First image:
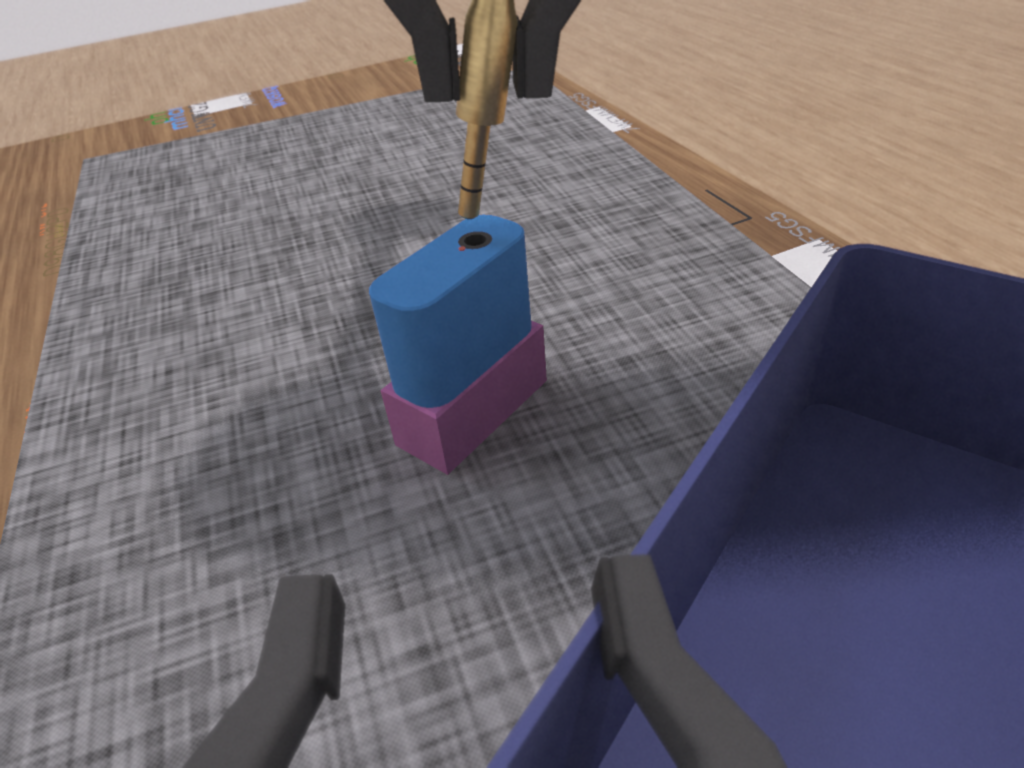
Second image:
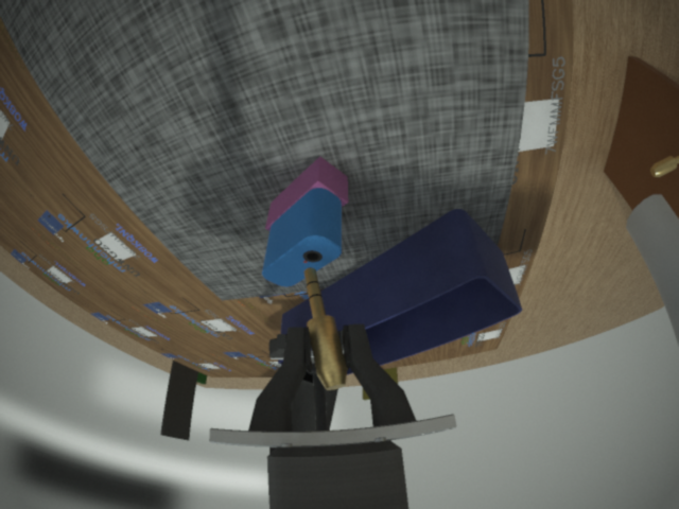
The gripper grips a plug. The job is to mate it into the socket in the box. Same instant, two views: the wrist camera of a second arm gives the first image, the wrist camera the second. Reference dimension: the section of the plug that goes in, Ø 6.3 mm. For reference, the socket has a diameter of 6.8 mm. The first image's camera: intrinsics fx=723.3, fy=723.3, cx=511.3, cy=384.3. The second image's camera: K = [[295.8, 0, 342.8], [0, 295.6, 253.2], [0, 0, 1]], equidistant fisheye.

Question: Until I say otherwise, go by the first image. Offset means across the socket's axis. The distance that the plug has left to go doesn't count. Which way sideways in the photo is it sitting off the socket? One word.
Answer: left
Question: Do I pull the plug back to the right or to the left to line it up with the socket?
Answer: right
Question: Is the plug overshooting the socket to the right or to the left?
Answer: left
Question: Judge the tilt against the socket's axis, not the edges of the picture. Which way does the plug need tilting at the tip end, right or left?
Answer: Right
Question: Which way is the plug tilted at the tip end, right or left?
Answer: Left
